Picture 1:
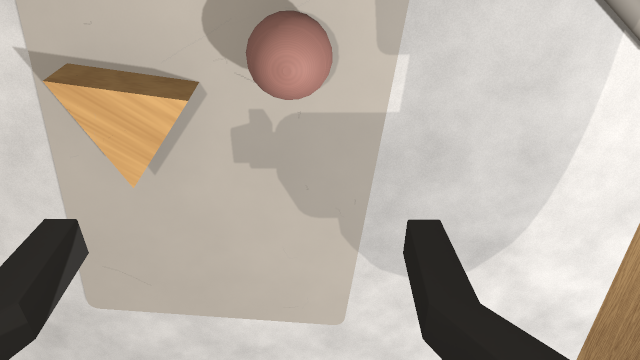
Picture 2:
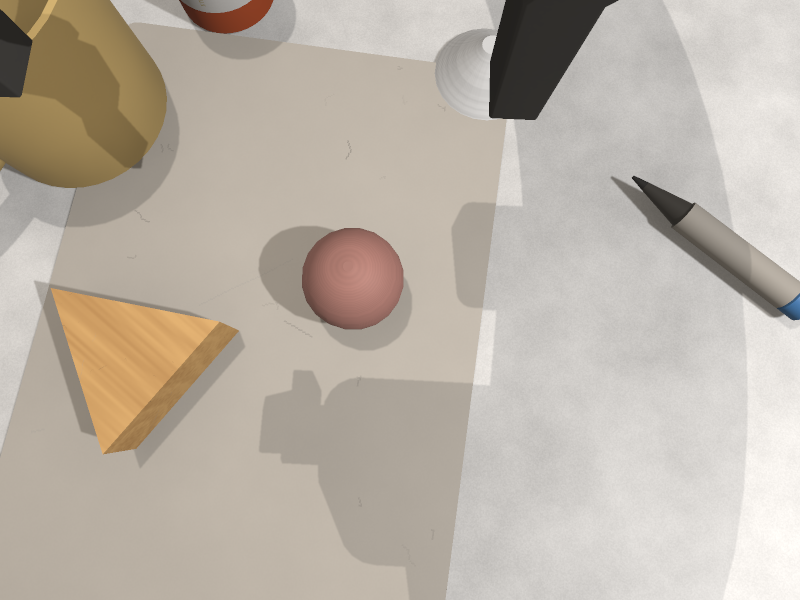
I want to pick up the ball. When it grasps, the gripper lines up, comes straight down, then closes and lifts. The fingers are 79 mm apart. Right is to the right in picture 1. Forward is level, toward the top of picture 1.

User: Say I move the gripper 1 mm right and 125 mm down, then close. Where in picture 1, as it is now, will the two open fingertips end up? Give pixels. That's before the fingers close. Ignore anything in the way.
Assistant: (197, 65) and (365, 65)

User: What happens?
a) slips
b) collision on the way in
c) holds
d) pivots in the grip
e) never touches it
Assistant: a

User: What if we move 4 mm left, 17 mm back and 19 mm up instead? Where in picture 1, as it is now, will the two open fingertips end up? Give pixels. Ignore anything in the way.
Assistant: (49, 347) and (393, 348)

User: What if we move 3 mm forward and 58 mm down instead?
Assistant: (152, 123) and (379, 124)

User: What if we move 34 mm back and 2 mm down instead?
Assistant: (119, 322) and (392, 322)

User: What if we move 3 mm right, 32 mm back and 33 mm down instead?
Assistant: (157, 246) and (388, 247)

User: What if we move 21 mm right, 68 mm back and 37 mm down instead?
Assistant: (224, 309) and (425, 309)

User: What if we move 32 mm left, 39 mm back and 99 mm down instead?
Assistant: (127, 164) and (295, 165)

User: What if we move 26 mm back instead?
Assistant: (109, 309) and (395, 309)
